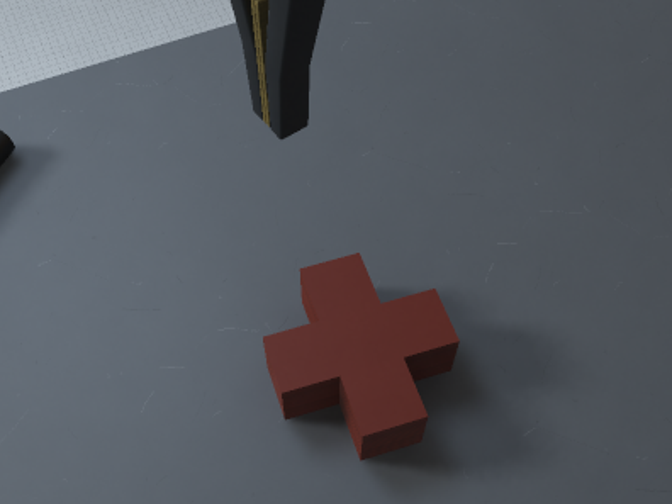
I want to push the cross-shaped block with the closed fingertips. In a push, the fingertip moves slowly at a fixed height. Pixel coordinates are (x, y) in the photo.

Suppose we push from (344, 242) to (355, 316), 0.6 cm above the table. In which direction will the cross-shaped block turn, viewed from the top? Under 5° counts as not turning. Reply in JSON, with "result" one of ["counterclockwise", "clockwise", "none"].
{"result": "none"}
